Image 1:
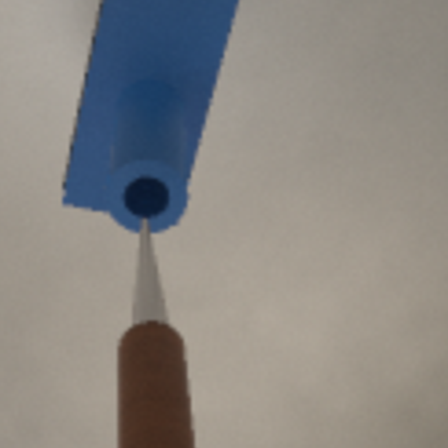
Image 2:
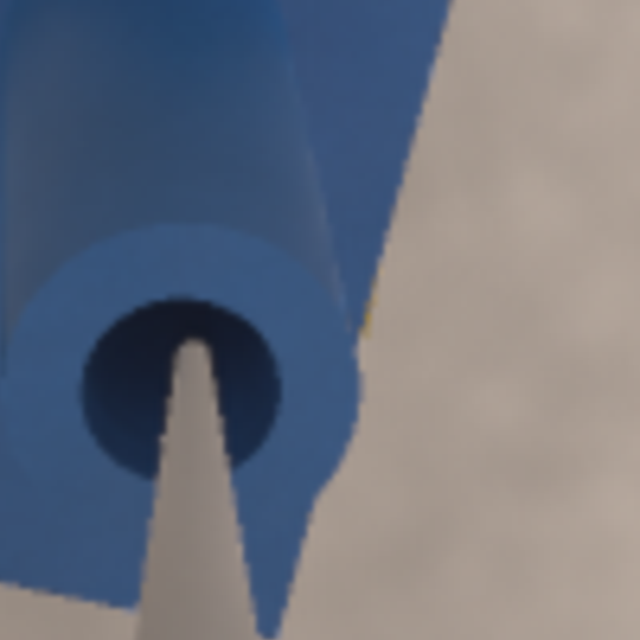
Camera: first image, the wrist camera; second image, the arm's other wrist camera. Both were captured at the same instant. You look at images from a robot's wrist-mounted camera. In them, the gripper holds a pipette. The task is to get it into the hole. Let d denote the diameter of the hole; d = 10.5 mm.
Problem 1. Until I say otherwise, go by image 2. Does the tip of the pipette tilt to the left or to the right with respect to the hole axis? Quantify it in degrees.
2.4° right
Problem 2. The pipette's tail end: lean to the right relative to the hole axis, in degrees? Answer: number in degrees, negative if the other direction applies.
-2.4
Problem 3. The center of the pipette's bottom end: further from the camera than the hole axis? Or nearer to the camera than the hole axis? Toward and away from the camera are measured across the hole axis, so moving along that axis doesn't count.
nearer
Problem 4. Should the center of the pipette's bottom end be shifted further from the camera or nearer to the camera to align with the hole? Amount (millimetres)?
3.8 mm further
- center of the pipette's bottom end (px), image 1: [144, 221]
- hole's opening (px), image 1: [146, 197]
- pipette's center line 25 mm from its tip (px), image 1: [147, 275]
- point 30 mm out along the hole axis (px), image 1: [144, 262]
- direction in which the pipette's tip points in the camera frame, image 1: [-0.04, -0.64, 0.77]
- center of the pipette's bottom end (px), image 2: [192, 355]
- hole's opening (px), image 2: [180, 392]
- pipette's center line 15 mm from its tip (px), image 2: [194, 480]
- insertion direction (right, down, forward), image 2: [0.00, -0.31, 0.95]
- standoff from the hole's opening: 4.5 mm
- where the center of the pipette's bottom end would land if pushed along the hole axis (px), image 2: [188, 323]
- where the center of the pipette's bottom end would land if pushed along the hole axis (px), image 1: [145, 212]
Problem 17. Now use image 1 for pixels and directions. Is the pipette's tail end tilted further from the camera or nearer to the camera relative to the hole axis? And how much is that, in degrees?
1.5° nearer
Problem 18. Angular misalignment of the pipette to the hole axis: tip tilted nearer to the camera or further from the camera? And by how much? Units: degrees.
1.5° further
